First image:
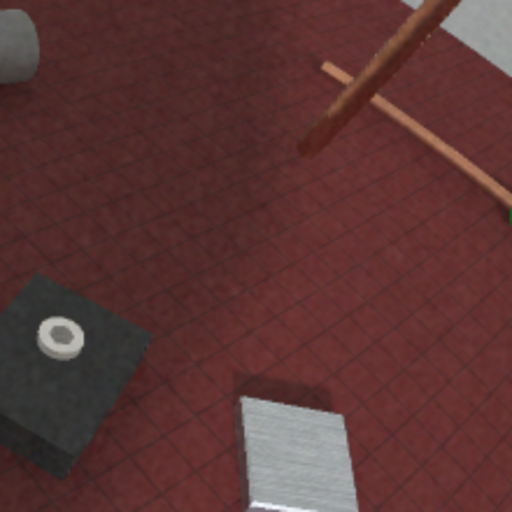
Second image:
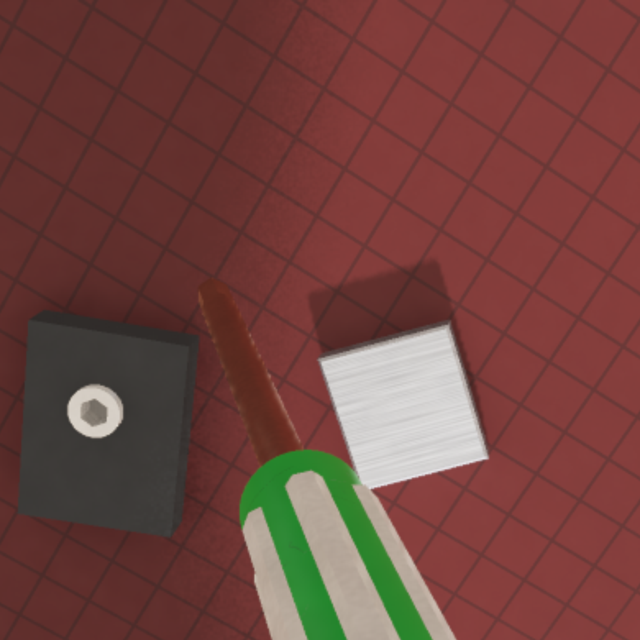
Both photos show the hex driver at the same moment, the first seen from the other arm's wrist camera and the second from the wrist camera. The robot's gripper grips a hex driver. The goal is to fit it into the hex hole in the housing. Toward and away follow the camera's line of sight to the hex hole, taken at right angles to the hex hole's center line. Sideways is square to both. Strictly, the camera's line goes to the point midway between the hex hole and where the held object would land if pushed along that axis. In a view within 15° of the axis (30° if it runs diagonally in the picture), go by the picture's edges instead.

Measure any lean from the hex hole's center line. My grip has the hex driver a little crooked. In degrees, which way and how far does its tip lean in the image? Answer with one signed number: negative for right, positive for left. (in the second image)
18°

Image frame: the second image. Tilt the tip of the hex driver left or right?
Right

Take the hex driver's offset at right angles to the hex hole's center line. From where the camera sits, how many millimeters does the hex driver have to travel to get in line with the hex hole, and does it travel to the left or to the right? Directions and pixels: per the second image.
32.5 mm, to the left

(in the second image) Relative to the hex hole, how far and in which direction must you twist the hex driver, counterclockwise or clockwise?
Twist it 10° clockwise.

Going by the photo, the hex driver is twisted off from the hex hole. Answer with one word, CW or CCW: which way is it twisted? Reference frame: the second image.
CCW

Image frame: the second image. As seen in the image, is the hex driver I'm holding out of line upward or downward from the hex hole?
upward

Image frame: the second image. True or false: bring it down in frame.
True

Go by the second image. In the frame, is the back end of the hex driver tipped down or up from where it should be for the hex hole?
down
